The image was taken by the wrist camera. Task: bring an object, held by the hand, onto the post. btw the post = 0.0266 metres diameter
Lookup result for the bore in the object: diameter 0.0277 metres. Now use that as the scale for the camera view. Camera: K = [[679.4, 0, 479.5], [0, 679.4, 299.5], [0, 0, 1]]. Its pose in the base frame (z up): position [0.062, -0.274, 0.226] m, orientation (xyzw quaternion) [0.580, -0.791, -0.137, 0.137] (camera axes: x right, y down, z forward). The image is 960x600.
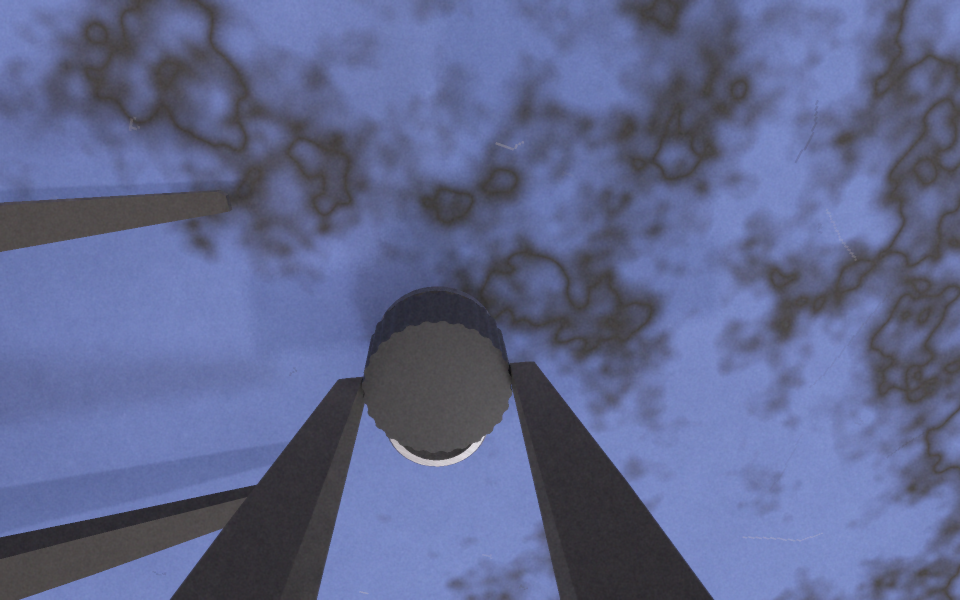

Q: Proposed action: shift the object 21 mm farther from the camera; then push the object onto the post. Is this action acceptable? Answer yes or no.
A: Yes. It's already straight, so go ahead.

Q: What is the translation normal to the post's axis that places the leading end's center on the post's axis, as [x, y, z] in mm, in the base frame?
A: [-19.8, 6.6, 0.0]

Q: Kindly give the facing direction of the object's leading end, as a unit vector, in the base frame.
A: [0.00, 0.00, -1.00]

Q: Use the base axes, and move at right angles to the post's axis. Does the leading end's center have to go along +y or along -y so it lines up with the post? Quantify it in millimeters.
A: +y, 7 mm

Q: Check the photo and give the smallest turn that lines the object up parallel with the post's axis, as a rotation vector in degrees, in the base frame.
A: [0, 0, 0]
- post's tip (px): (437, 424)
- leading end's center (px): (437, 354)
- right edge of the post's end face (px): (486, 424)
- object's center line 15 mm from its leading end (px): (437, 385)
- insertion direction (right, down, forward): [-0.06, -0.38, 0.93]
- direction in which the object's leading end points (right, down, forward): [-0.06, -0.38, 0.93]
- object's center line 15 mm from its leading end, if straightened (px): (437, 385)
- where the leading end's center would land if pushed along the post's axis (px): (437, 351)
